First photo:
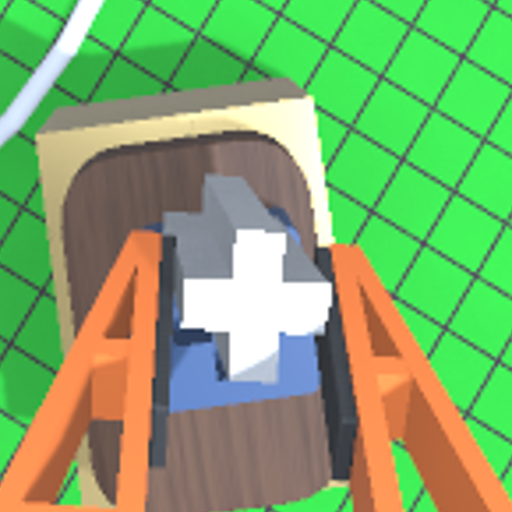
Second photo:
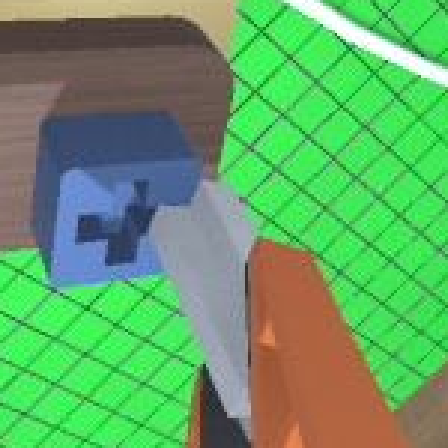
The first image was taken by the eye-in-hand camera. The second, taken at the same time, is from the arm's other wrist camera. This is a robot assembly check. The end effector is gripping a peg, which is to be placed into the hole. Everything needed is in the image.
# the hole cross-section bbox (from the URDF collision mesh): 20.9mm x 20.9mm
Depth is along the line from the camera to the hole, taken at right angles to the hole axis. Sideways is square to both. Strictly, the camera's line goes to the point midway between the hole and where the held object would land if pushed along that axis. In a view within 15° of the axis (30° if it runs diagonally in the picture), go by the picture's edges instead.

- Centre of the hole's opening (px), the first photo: [229, 319]
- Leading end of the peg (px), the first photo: [220, 233]
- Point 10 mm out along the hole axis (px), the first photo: [232, 337]
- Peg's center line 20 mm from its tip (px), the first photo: [234, 261]
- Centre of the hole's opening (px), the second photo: [126, 223]
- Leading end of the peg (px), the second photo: [197, 220]
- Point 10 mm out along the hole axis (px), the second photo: [141, 256]
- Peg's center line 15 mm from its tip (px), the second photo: [224, 273]
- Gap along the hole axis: 0.8 mm
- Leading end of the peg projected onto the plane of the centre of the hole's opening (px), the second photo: [196, 217]
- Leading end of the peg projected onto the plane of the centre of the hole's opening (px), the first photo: [219, 232]
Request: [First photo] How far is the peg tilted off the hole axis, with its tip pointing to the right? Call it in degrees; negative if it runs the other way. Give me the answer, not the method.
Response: -3.8
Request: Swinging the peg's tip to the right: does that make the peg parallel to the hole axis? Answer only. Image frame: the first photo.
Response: Yes
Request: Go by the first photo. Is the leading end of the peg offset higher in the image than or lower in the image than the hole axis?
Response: Higher
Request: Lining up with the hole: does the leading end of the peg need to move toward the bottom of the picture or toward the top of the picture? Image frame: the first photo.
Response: Down
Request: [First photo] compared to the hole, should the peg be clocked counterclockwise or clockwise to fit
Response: counterclockwise
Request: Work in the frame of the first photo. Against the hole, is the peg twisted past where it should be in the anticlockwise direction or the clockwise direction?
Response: clockwise
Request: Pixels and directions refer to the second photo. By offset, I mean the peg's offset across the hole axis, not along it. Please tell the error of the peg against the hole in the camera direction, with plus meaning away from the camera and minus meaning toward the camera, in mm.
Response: +8.0 mm
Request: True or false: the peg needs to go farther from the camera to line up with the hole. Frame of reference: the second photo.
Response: False
